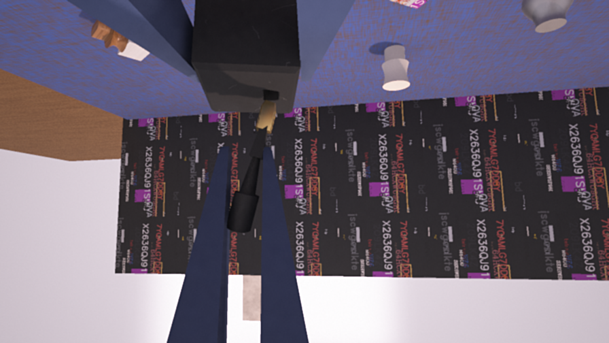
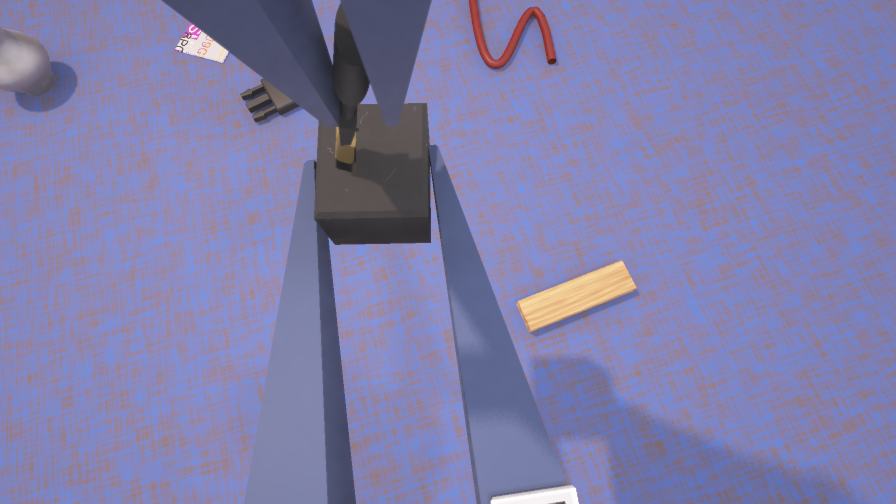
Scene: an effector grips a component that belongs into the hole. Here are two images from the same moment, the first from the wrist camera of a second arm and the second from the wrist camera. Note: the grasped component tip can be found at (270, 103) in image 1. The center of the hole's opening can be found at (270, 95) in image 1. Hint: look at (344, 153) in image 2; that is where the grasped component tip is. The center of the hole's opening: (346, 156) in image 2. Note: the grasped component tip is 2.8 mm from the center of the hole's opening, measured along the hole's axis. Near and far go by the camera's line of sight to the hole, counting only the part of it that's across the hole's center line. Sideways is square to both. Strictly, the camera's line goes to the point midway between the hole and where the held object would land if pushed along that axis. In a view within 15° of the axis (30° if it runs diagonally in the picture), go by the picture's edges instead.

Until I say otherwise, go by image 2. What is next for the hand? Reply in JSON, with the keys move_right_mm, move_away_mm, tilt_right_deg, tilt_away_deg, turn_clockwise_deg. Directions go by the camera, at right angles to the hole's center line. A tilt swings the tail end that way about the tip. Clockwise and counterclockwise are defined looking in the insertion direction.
{"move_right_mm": 0.1, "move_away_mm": 0.5, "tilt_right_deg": -16, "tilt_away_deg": -4, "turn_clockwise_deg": 0}
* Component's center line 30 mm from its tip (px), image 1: (246, 198)
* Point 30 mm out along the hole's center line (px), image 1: (270, 191)
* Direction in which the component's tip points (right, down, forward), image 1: [0.24, -0.97, 0.06]
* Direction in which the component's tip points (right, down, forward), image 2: [-0.24, 0.41, 0.88]
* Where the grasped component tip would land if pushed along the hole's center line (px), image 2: (346, 158)
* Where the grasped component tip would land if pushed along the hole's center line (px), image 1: (270, 95)
